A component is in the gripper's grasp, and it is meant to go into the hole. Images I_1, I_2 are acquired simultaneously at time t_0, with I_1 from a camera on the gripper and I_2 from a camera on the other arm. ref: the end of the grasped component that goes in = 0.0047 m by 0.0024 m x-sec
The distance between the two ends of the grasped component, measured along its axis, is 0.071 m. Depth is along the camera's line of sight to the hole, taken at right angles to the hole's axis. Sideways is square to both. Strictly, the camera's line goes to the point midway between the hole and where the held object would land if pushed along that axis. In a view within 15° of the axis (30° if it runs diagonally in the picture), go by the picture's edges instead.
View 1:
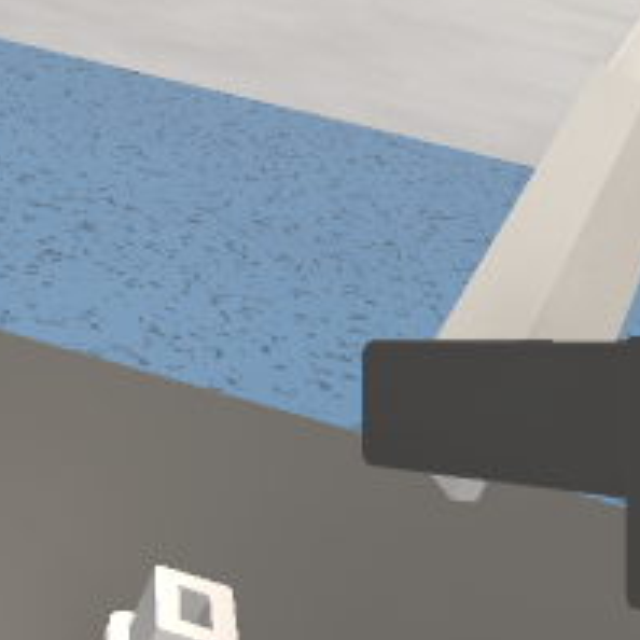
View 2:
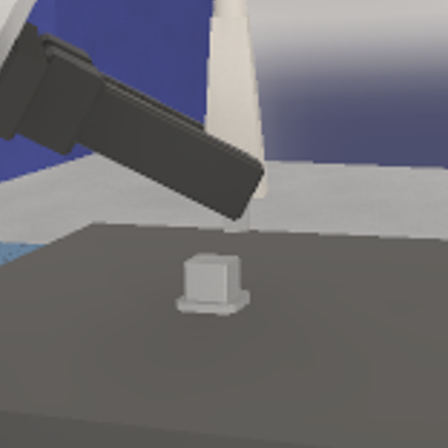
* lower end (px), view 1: (451, 486)
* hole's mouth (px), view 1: (195, 606)
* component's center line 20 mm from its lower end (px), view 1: (541, 307)
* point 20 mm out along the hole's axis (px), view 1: (276, 434)
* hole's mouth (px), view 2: (211, 259)
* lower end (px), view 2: (236, 230)
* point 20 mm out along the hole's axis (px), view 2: (207, 166)
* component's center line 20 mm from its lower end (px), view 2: (233, 127)
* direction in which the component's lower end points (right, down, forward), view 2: [0.03, 1.00, -0.01]
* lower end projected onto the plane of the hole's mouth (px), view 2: (239, 291)
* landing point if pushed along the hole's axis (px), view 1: (398, 578)
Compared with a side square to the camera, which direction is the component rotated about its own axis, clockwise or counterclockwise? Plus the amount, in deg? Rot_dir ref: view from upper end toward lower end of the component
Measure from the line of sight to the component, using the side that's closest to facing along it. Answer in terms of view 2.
Can't tell exactly from this view: somewhere between 52° clockwise and 3° counterclockwise. I'd look again from closer, or from another side.
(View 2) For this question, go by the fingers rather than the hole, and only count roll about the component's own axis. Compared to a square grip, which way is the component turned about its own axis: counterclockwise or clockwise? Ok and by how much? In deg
17° clockwise
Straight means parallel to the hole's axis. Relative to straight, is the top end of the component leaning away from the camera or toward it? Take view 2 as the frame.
It leans 2 degrees away from the camera.
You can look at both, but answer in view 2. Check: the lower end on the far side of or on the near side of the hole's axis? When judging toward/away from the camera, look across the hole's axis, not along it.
near side
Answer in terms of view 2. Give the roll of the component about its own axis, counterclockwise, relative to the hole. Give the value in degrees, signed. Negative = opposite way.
16
